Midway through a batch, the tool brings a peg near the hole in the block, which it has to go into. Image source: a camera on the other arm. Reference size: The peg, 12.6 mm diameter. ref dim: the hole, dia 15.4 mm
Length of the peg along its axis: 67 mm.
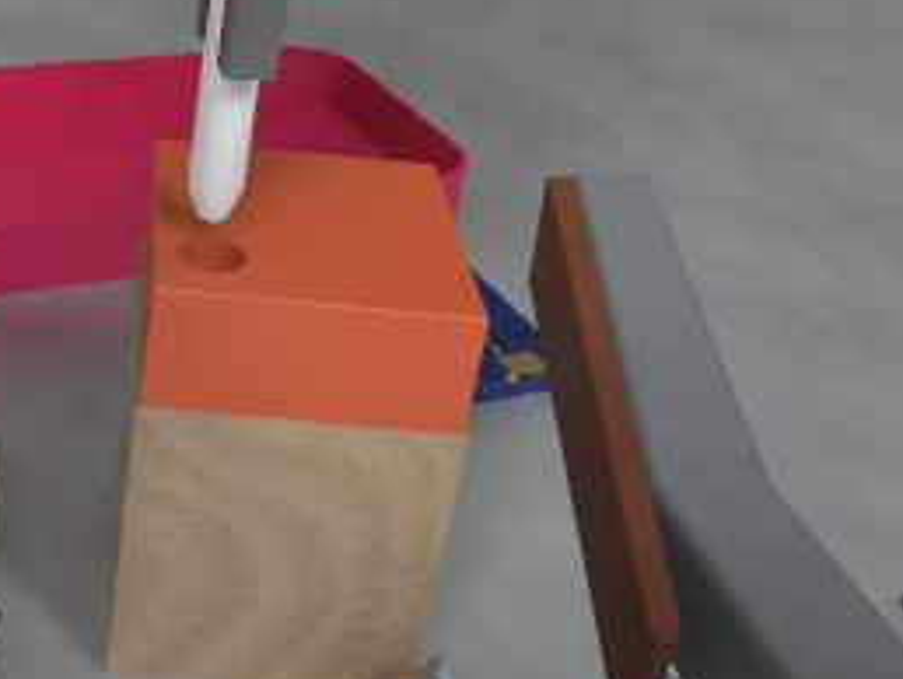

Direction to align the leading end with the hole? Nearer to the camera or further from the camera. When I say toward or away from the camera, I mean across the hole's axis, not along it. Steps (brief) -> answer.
Leading end at [211, 213], hole at [212, 254]
Gap along the axis ≈ 5.8 mm
Pushed straight in, it lands at [209, 235]
Its miss has a component of 18.3 px further from the camera
Scale that way ≈ 2.18 px/mm
Offset = 18.3 / 2.18 = 8.4 mm
Final answer: Nearer
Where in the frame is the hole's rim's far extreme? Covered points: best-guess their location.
[214, 238]
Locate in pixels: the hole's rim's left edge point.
[178, 250]
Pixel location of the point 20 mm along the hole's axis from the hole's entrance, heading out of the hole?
[223, 175]
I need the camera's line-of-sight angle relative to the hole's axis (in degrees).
60°
